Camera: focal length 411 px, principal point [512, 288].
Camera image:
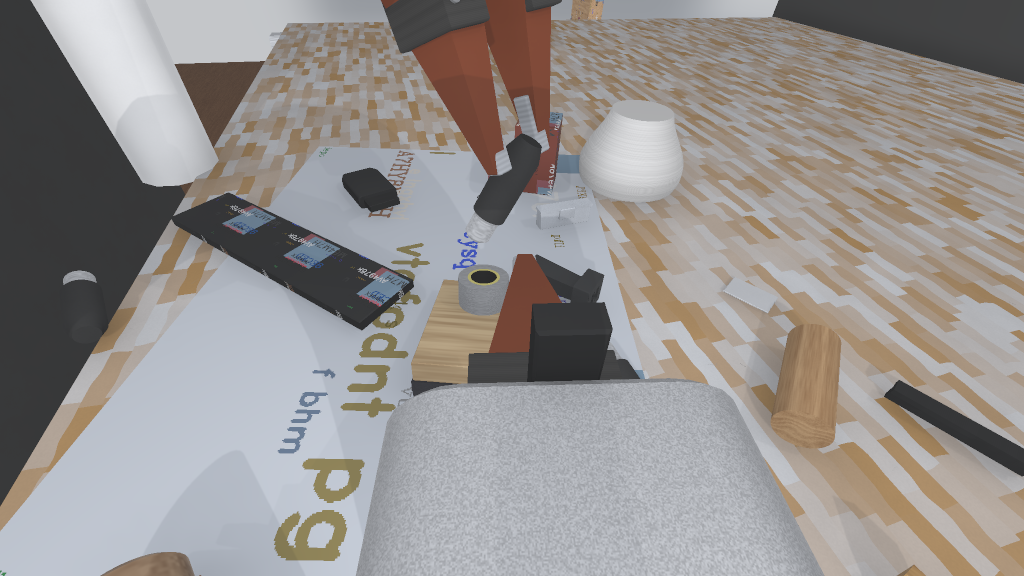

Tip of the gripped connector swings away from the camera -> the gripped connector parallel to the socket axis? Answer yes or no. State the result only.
No

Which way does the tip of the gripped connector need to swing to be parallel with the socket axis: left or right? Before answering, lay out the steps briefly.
Tip at [475, 237]
50 mm back along its center line: [528, 146]
If it were straight, that would be at [475, 128]
The difference has a component of 52.4 px right
At about 2.39 px/mm, that's 52.4 / 2.39 = 21.9 mm
Its tail end leans asin(21.9 / 50) = 26° that way, so its tip points left
=> Right
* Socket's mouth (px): [483, 276]
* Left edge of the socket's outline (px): [470, 276]
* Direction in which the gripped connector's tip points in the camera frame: [-0.48, 0.69, 0.53]
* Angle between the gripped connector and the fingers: 46°
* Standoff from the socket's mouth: 21.7 mm
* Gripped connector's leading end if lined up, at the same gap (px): [484, 238]
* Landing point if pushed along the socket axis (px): [475, 275]
